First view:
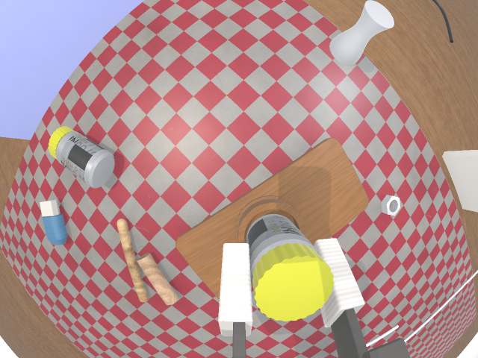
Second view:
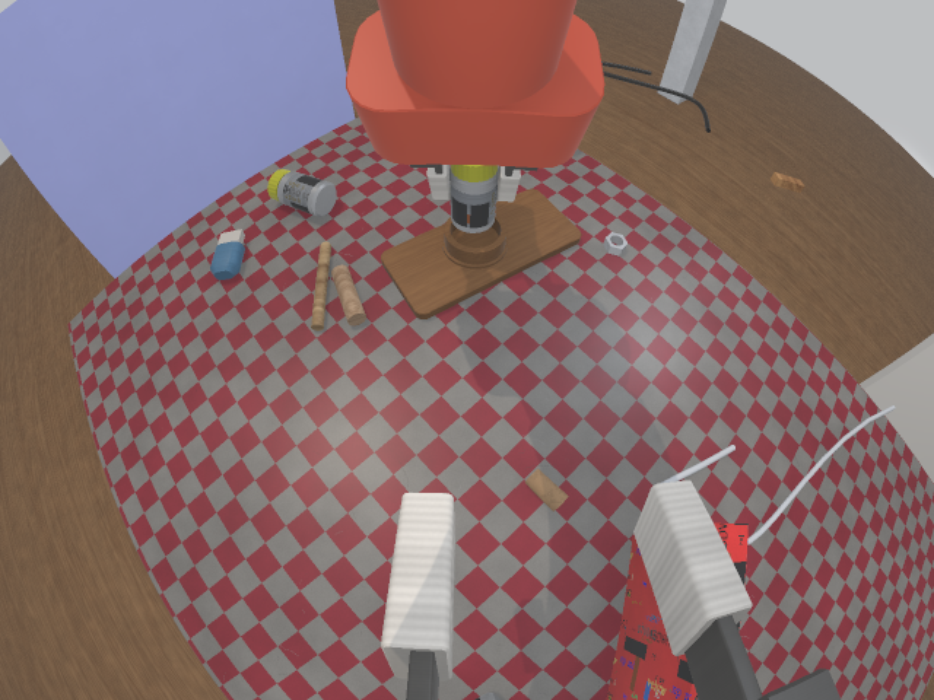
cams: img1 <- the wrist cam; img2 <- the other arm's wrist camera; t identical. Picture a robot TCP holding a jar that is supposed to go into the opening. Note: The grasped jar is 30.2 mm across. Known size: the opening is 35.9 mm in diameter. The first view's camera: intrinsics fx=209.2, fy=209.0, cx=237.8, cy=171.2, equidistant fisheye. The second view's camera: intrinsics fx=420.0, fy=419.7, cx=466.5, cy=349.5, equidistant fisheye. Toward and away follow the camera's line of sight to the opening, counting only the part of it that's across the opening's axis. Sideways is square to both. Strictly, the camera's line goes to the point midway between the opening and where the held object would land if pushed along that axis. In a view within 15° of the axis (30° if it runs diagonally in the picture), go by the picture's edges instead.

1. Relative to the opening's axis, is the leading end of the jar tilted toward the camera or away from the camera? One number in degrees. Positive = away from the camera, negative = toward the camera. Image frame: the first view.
0
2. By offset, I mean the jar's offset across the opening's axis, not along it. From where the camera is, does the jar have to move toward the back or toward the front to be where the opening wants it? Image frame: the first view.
back
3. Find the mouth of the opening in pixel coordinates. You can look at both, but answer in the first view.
x=272, y=236
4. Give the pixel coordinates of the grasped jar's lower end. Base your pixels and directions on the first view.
x=271, y=237
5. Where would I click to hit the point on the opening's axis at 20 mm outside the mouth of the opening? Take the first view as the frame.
x=278, y=248
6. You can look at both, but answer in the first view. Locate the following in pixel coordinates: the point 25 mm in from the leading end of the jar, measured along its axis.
x=279, y=254
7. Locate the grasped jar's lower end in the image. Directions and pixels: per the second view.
x=472, y=219
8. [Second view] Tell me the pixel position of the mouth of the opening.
x=475, y=228
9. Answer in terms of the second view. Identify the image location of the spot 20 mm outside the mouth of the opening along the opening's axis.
x=476, y=208
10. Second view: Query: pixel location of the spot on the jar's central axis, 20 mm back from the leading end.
x=473, y=198
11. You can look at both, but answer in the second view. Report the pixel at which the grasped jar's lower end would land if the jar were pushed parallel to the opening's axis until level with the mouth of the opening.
x=472, y=226
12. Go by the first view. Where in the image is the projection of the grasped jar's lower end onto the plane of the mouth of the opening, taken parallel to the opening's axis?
x=269, y=233
